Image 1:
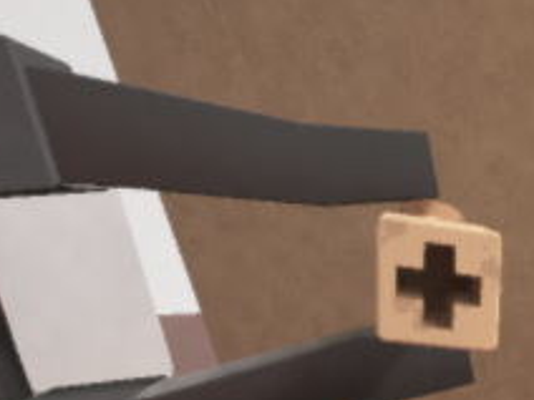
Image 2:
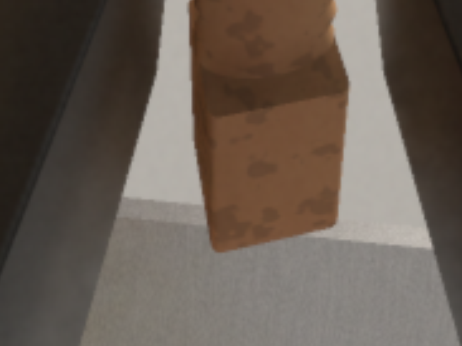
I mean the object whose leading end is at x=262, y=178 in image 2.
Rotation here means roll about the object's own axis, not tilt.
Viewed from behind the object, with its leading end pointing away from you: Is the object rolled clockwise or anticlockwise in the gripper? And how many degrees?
anticlockwise, 13 degrees
